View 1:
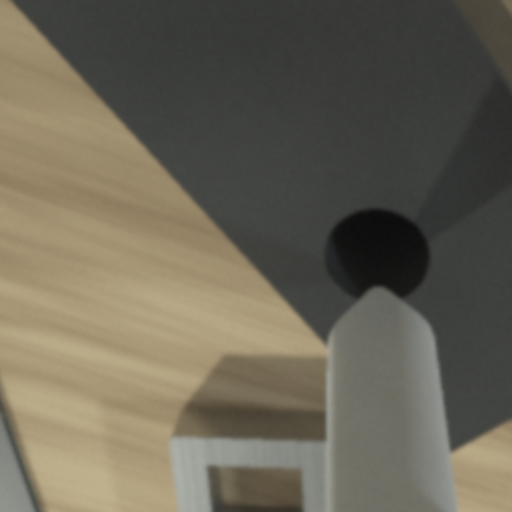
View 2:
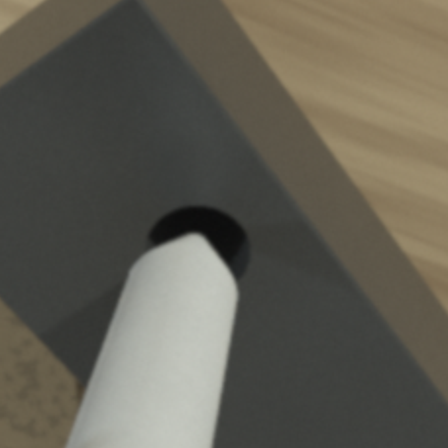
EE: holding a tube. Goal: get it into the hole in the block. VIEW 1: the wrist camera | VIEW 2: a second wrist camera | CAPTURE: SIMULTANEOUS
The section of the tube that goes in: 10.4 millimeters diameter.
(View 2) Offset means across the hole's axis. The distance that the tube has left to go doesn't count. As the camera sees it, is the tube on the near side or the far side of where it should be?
the near side
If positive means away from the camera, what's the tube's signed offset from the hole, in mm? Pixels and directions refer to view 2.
-2.9 mm
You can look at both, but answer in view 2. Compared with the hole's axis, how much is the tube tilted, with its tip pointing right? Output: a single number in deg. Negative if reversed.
5
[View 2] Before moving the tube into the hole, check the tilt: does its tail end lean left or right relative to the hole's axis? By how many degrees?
5° left
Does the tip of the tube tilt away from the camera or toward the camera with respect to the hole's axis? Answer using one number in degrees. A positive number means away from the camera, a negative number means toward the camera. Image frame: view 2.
1
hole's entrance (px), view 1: (377, 257)
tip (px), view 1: (378, 298)
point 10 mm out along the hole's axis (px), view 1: (371, 304)
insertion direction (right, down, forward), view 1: [0.00, -0.55, 0.84]
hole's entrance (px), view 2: (197, 251)
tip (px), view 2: (194, 245)
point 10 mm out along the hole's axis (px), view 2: (194, 303)
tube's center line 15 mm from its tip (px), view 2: (172, 325)
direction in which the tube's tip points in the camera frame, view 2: [0.14, -0.45, 0.88]
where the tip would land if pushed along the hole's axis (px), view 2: (195, 228)
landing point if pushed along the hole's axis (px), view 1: (380, 281)
